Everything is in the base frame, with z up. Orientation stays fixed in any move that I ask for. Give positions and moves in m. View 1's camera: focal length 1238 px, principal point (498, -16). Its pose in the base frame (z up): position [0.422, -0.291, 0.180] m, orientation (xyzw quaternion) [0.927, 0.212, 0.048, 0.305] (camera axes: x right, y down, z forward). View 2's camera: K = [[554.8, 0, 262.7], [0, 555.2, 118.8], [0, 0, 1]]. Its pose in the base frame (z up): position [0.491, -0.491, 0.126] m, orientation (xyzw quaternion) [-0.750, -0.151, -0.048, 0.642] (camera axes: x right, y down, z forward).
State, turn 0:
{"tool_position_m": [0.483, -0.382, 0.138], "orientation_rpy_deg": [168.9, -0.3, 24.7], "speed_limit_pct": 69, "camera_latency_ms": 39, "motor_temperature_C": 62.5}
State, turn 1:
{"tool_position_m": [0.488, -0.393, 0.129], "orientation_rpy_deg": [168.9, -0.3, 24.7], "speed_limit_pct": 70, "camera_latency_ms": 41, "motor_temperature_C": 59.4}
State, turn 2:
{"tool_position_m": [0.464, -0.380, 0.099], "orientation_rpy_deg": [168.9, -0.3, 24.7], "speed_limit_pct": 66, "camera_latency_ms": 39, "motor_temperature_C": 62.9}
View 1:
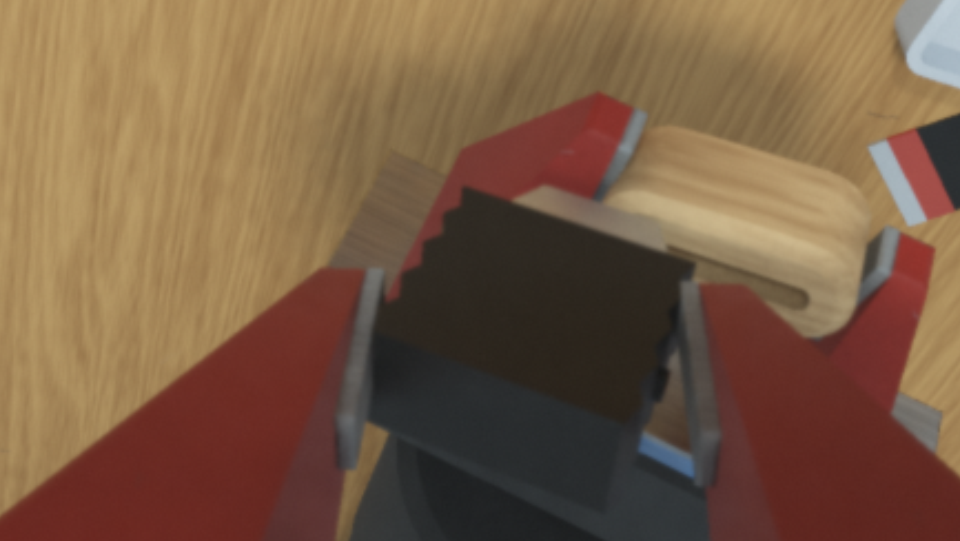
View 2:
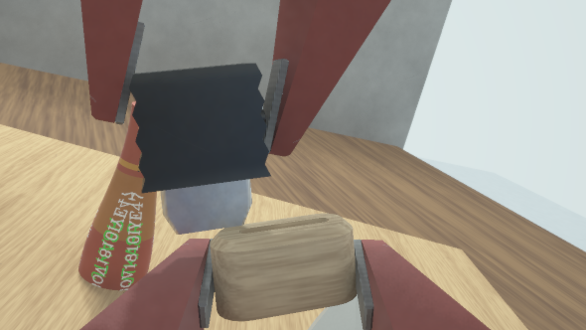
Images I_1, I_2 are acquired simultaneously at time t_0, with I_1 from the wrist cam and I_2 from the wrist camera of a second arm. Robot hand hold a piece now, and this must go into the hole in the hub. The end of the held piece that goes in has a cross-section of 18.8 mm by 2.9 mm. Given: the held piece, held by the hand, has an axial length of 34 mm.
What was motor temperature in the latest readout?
62.9 C
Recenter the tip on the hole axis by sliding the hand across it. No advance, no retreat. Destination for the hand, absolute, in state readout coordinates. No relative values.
[0.478, -0.378, 0.104]
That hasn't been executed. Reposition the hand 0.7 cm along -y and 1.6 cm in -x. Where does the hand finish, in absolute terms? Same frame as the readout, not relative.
[0.448, -0.387, 0.099]
